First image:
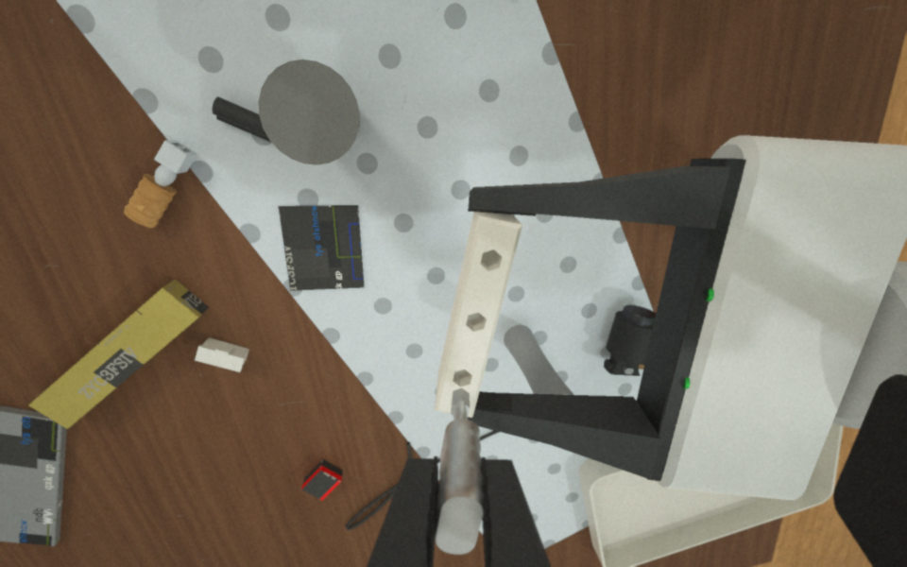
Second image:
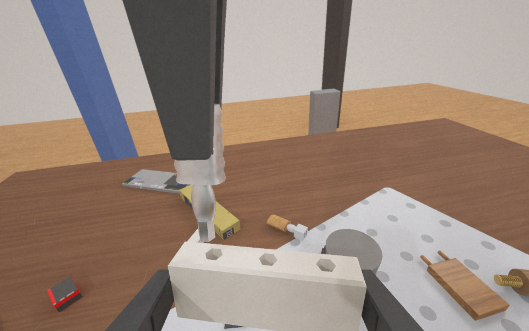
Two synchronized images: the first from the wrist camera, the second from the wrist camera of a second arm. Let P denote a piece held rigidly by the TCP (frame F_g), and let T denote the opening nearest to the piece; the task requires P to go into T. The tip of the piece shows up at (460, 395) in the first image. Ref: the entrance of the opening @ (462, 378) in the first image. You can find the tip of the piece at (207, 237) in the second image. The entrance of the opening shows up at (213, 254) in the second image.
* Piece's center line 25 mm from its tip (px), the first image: (459, 443)
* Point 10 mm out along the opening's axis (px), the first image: (462, 393)
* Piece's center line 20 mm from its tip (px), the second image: (202, 193)
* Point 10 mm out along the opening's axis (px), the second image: (211, 233)
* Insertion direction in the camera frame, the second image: [0.01, 0.94, 0.34]
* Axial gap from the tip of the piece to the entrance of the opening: 8 mm
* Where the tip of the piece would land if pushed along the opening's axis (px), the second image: (208, 253)
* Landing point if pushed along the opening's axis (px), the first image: (460, 383)

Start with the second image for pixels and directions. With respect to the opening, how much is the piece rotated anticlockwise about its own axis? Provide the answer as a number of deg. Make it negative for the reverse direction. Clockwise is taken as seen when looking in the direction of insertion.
+2

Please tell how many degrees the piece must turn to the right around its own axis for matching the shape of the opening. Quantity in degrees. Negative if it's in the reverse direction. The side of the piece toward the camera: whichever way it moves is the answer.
-2

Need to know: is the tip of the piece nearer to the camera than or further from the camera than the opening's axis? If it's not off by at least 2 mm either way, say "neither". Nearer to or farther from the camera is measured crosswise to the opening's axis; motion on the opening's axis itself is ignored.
neither

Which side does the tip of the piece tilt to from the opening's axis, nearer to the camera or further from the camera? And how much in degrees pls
0°

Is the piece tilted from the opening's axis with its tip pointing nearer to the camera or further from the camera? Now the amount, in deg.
0°
